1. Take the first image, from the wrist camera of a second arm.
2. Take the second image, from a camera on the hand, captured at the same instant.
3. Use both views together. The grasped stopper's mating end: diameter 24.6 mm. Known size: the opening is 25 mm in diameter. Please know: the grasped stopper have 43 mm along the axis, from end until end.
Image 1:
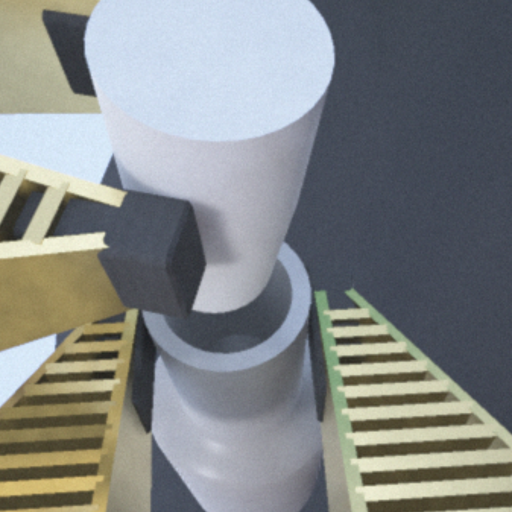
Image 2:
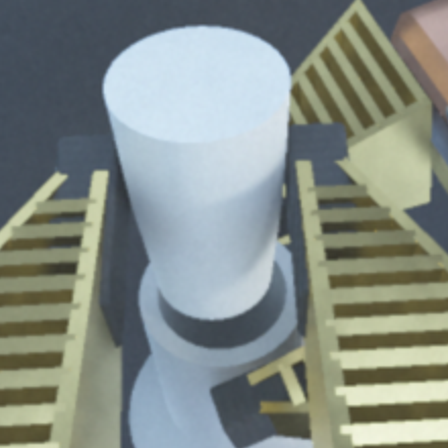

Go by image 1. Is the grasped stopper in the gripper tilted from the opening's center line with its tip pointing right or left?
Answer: left

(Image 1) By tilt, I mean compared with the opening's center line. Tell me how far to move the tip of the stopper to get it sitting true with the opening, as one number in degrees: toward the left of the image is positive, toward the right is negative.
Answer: -5°

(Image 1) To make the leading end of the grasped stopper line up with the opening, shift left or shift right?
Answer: right

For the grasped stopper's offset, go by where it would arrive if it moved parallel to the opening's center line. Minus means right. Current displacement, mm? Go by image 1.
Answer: 1.2 mm

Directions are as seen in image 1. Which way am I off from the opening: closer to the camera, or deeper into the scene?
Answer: Deeper into the scene.

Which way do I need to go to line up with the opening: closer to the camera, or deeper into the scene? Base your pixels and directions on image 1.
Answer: Closer to the camera.

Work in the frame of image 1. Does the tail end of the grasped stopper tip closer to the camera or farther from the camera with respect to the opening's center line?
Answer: closer

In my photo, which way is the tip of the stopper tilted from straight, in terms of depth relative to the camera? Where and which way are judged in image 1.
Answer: Away from the camera

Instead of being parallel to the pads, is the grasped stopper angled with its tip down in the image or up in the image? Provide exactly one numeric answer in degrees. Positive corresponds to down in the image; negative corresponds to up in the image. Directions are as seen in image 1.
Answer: -1
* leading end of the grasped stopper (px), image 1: (213, 259)
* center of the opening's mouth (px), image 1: (226, 293)
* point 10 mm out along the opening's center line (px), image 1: (221, 264)
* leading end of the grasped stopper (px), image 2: (214, 272)
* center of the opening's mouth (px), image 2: (222, 291)
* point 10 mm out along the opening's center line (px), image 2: (219, 262)
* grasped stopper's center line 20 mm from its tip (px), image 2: (207, 195)
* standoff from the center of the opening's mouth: 9.5 mm
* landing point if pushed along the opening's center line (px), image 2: (217, 299)
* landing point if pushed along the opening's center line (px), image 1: (218, 287)

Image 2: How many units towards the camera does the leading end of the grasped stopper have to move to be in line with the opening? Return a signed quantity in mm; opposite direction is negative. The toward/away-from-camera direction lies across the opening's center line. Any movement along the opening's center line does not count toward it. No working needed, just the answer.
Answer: -1.7

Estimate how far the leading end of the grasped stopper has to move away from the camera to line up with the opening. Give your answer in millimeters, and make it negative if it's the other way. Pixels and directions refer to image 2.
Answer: 1.7

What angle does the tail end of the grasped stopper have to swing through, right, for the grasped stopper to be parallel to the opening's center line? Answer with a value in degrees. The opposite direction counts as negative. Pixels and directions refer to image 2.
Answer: -1

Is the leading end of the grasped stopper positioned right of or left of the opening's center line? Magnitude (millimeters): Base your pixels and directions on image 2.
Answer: 1.0 mm left

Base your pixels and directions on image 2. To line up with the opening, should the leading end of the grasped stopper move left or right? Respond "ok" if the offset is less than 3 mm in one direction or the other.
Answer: ok
